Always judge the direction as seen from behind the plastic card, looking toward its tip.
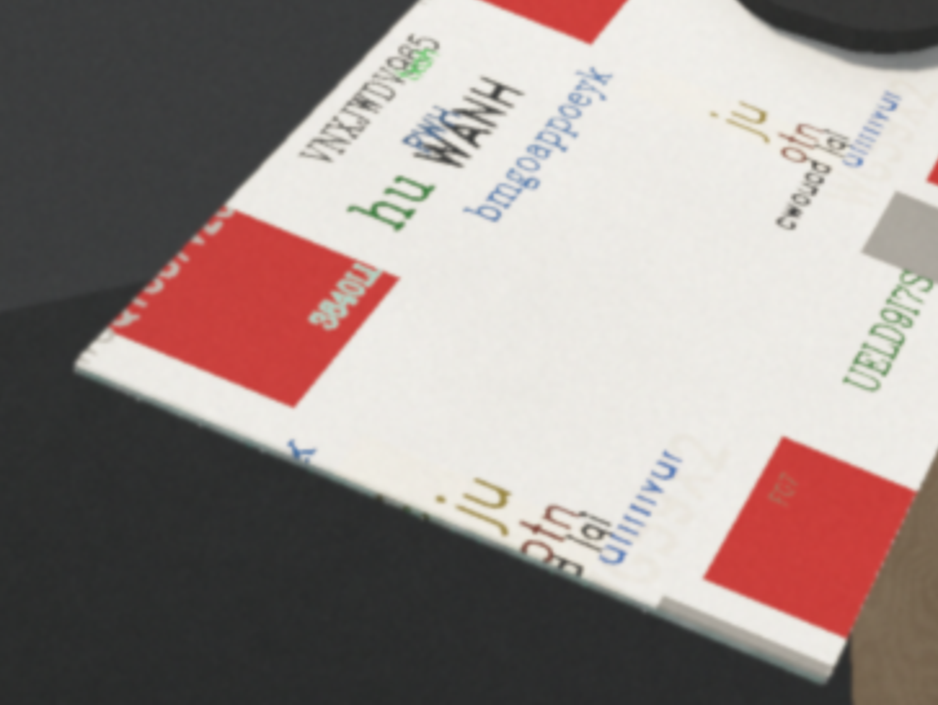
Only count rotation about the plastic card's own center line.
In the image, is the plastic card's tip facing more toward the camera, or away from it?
Toward

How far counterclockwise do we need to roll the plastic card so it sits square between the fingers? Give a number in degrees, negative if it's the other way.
-5
